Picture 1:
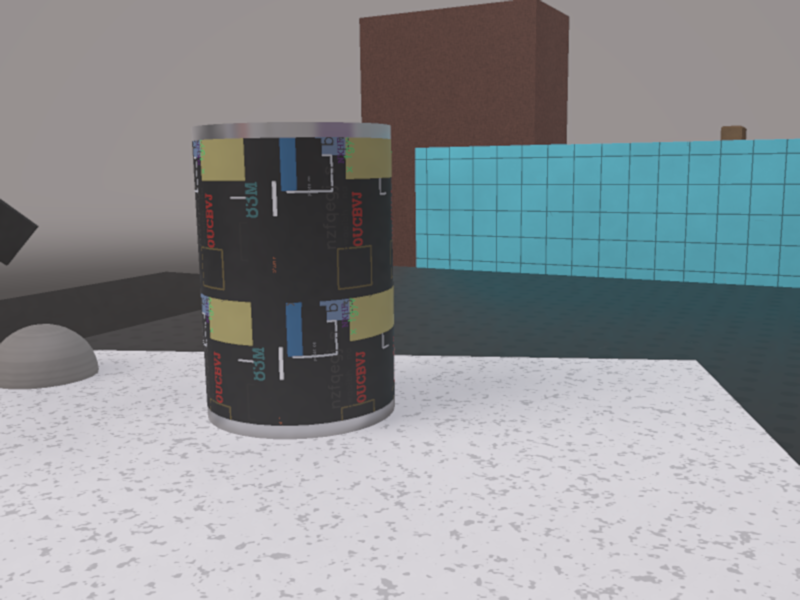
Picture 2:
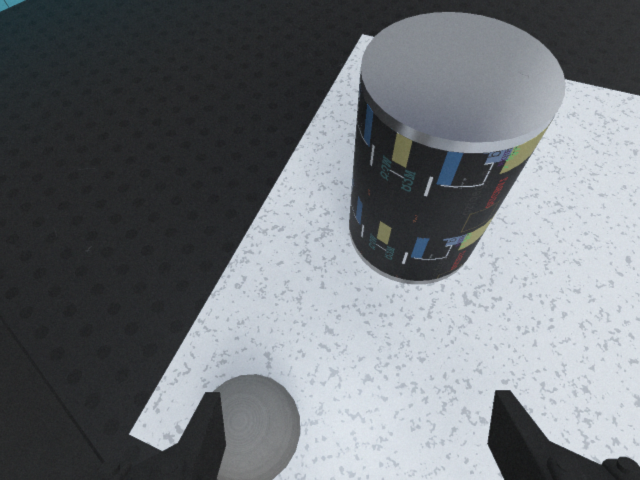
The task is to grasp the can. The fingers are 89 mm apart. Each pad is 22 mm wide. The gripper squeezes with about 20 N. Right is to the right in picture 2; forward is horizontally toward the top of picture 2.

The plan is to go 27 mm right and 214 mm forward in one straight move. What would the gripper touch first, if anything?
The can
